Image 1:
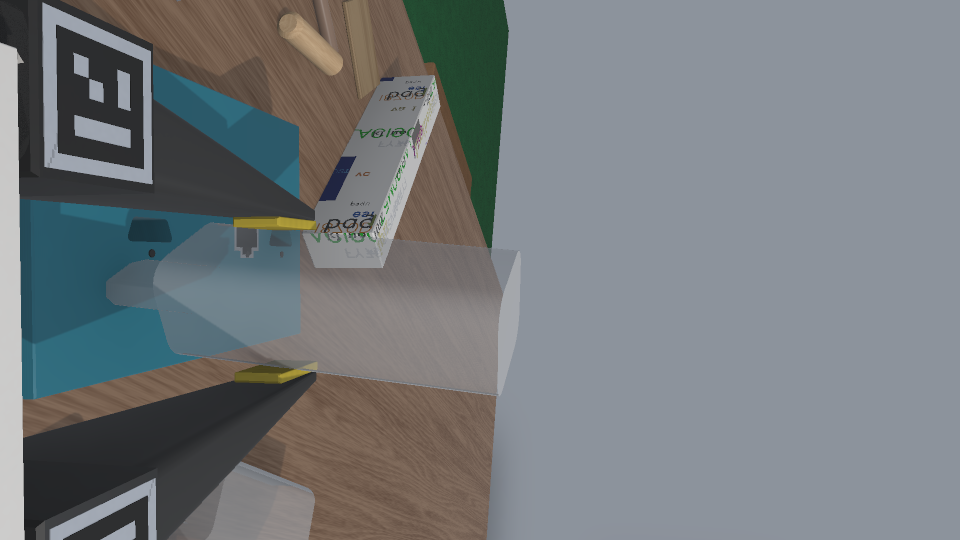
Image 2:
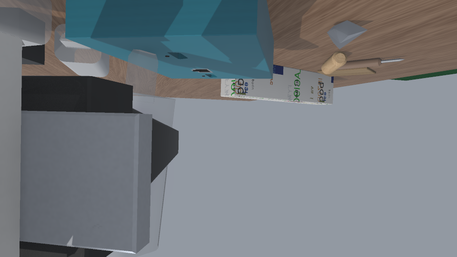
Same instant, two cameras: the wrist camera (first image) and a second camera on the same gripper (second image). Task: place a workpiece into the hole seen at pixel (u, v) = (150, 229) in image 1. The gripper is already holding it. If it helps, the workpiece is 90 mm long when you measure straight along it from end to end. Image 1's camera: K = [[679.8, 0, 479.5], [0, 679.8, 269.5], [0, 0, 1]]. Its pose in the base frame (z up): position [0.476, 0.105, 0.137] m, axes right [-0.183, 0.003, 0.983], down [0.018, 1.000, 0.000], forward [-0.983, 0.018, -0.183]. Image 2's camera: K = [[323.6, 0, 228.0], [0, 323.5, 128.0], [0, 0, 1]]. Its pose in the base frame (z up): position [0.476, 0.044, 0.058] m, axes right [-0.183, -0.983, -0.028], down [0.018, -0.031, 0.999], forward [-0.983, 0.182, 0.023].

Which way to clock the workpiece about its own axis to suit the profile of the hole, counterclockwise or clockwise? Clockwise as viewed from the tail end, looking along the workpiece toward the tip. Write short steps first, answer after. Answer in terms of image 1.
Across its tip, its midline runs from (119, 271) to (123, 284)
Matched to the hole, that would run from (121, 270) to (120, 285)
So it's rolled about 28° counterclockwise
Final answer: Clockwise

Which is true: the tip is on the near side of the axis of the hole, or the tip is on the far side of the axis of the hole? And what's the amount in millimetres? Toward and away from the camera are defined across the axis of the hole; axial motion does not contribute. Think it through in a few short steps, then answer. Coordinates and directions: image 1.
Image 1: tip at (121, 278), hole at (150, 229)
Image 2: tip at (146, 52), hole at (178, 55)
Let g be the gap along the axis, d the offset away from image 1's camera, and s the offset downward in image 1
s ≈ 11.4 mm
In image 1 it looks -6.6 mm out along the axis: 0.81 g + 0.59 d - 0.02 s = -6.6
In image 2 it looks -0.8 mm out along the axis: 0.98 g + 0.18 d + 0.07 s = -0.8
Solving: g = 0.5 mm, d = -11.4 mm
Final answer: 11.4 mm to the near side

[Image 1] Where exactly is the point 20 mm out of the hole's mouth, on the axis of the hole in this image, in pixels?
(225, 229)

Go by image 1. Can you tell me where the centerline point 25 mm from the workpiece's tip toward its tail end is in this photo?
(220, 289)

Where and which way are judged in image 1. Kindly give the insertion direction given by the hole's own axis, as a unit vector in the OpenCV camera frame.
[-0.98, 0.00, 0.18]

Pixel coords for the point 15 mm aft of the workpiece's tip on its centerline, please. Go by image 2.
(142, 85)

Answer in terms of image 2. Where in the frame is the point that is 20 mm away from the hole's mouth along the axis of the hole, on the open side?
(177, 97)

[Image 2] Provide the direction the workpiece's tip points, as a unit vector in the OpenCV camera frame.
[0.12, -0.99, -0.04]

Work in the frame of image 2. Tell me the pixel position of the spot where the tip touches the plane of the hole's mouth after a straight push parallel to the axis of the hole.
(146, 51)

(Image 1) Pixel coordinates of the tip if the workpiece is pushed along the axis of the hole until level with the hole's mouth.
(119, 278)
